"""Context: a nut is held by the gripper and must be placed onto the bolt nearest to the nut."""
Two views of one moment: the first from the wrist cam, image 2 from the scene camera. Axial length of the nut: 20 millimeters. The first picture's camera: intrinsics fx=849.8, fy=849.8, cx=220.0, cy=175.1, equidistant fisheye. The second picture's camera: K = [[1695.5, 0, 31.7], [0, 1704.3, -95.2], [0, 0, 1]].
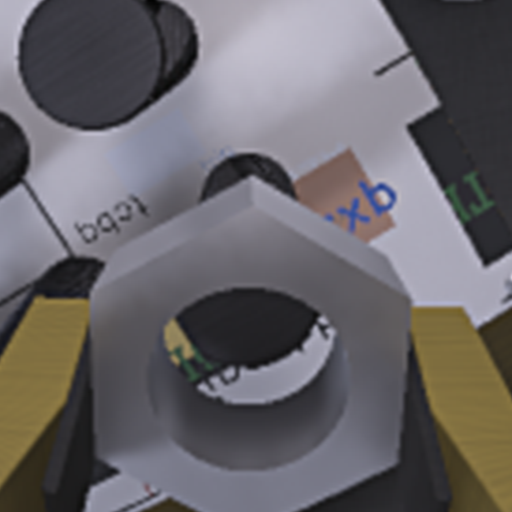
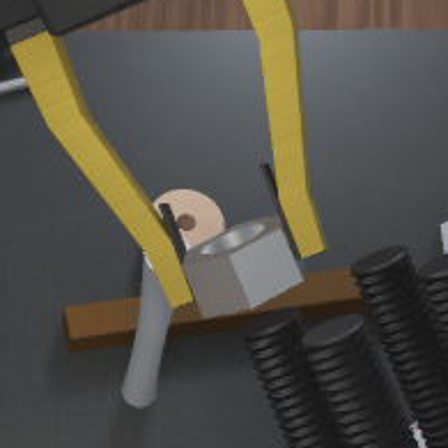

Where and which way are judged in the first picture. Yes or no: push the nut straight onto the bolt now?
Yes. It's lined up and straight, so push it straight on.
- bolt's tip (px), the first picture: (247, 302)
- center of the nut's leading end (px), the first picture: (249, 326)
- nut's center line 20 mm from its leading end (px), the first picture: (248, 382)
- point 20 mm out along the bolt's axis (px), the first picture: (246, 349)
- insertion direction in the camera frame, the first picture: [0.03, -0.17, 0.98]
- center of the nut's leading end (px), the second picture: (255, 291)
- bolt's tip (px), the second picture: (268, 320)
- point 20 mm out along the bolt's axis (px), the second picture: (246, 269)
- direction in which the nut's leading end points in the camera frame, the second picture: [0.40, 0.92, -0.02]
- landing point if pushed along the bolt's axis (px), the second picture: (267, 320)
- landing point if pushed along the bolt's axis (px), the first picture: (249, 301)
